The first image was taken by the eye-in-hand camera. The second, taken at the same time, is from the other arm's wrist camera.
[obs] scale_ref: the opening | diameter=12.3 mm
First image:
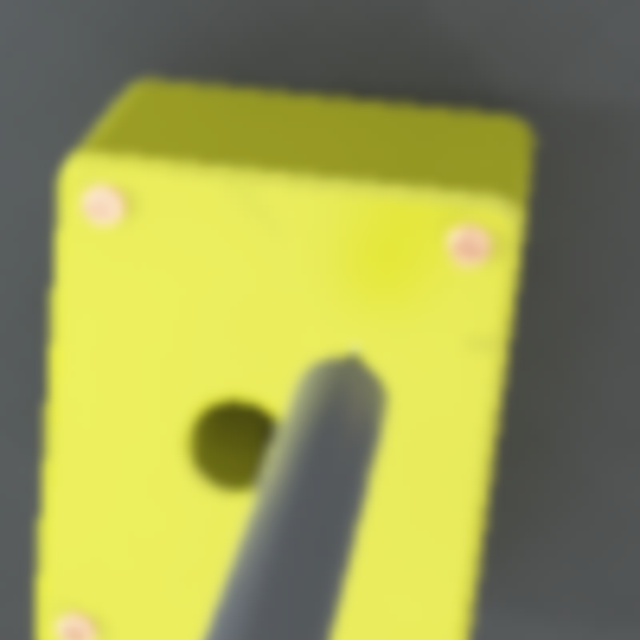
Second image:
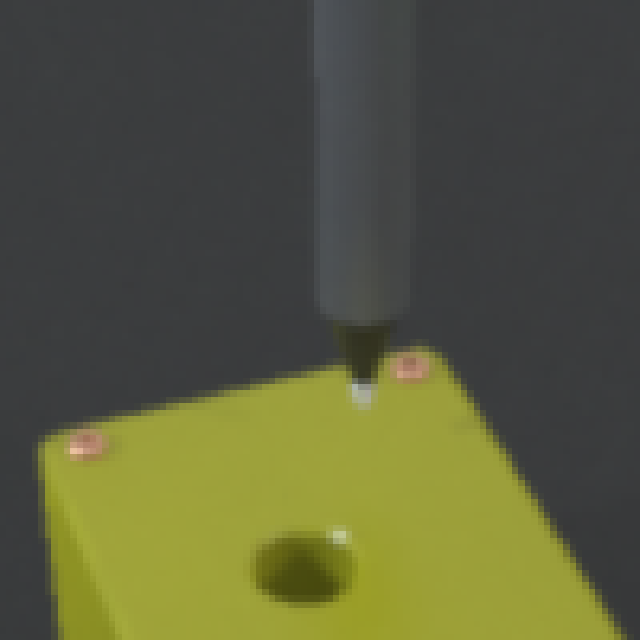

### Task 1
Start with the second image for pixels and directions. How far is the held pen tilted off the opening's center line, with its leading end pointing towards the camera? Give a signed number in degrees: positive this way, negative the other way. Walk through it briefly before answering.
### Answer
If it were straight, the held pen would be seen about 51° from end-on
It's seen about 51° from end-on
Its rear end leans 51 - 51 = 0°
Answer: 0
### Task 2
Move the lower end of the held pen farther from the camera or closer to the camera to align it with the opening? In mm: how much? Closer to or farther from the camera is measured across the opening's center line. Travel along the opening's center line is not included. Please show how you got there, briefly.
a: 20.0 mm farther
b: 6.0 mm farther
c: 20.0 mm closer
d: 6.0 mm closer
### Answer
The second image: leading end at [363, 404], opening at [305, 563]
The first image: leading end at [355, 353], opening at [236, 448]
Let g be the gap along the axis, d the offset away from the second image's camera, and s the offset to the right in the second image
s ≈ 6.9 mm
In the second image it looks 19.0 mm out along the axis: 0.73 g + 0.68 d - 0.01 s = 19.0
In the first image it looks -14.9 mm out along the axis: 0.39 g - 0.92 d + 0.08 s = -14.9
Solving: g = 7.5 mm, d = 20.0 mm
Answer: c
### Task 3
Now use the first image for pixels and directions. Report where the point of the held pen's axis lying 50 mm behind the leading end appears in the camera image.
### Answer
[302, 527]
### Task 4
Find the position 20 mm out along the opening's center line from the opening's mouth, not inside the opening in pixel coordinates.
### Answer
[211, 513]
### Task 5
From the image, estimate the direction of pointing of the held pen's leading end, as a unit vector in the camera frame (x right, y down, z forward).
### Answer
[0.24, -0.37, 0.90]
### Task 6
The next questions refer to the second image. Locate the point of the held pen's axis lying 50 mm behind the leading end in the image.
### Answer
[365, 44]
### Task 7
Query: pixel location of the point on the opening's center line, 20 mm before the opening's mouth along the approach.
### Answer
[303, 430]
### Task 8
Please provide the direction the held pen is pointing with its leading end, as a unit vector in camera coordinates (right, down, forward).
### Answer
[-0.01, 0.72, 0.70]
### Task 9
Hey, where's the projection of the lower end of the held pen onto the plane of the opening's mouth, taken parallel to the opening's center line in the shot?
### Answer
[362, 451]
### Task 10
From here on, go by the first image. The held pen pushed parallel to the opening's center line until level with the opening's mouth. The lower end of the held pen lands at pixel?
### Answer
[362, 332]
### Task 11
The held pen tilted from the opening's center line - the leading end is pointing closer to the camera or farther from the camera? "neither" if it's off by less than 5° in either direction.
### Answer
neither
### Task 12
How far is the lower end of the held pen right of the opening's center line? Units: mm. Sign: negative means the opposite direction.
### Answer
+9.3
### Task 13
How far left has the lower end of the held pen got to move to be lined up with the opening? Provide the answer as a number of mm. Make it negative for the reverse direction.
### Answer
+9.3
